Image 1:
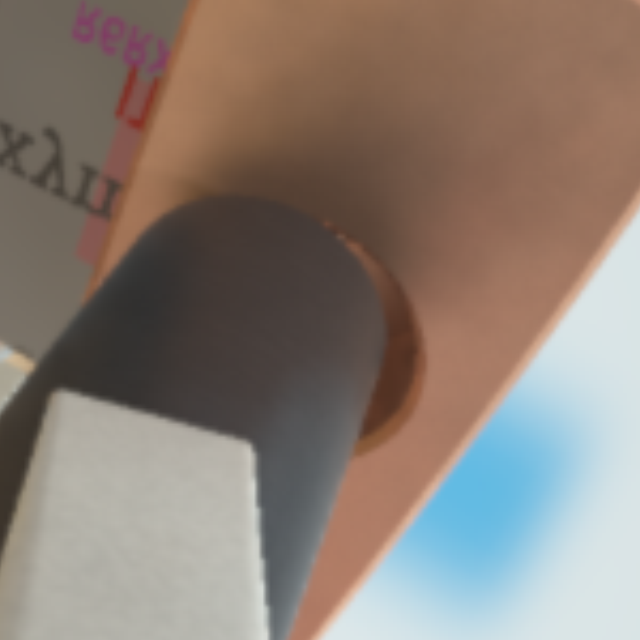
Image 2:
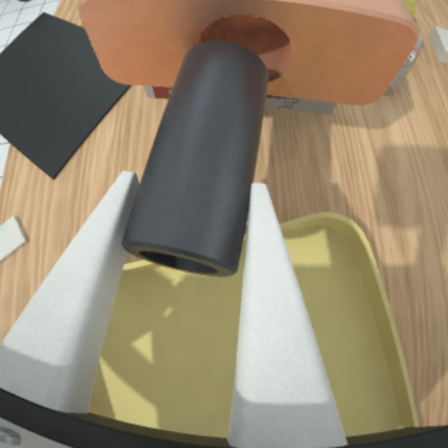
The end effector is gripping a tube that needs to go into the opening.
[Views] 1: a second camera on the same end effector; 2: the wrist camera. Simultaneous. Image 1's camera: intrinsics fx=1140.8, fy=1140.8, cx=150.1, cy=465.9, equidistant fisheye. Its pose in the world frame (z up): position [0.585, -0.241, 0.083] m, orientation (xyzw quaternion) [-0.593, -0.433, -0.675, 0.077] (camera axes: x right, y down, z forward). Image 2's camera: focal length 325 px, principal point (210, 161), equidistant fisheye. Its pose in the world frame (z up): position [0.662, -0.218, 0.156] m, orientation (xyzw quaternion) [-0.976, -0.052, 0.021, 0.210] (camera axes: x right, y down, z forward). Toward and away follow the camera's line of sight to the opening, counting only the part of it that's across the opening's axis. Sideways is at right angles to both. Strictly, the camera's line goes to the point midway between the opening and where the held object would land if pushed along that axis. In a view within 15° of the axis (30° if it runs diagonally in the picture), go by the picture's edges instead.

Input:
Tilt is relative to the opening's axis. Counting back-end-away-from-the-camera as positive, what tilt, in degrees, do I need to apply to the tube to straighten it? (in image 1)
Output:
5.7 degrees
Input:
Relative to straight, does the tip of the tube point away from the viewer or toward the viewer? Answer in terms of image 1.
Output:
away
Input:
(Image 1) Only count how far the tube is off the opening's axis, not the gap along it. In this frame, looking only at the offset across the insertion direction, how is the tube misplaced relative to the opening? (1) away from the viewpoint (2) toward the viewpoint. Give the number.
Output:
2
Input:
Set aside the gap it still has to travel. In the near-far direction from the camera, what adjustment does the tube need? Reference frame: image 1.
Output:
Move it farther from the camera.
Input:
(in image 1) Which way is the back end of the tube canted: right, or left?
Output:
It's canted right.
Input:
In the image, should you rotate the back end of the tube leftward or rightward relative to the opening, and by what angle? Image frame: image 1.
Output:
Leftward, 3.0°
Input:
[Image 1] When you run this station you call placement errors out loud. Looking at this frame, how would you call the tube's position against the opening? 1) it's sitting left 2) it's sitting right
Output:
1
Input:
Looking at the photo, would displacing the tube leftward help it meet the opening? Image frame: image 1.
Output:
No
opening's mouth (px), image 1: (276, 342)
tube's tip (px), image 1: (248, 323)
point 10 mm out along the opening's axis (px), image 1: (244, 394)
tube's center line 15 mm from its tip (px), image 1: (204, 402)
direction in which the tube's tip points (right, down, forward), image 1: [0.33, -0.58, 0.75]
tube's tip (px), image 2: (224, 74)
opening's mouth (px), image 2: (244, 53)
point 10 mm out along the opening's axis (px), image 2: (242, 77)
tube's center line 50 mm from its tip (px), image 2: (187, 224)
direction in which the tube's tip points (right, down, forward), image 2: [0.20, -0.87, 0.45]
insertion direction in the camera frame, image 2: [0.11, -0.91, 0.41]
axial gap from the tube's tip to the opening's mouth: 6.8 mm
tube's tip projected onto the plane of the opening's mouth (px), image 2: (226, 58)
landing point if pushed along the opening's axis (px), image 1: (270, 290)
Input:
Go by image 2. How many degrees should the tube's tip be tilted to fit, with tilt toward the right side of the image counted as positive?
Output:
-5.5°
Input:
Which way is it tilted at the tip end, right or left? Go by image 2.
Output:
right
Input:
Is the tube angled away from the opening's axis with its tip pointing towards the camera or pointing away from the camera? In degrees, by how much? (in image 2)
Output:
away, 3.3°
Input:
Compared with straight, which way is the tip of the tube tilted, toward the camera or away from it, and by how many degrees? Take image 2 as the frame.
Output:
Away from the camera, 3.3°
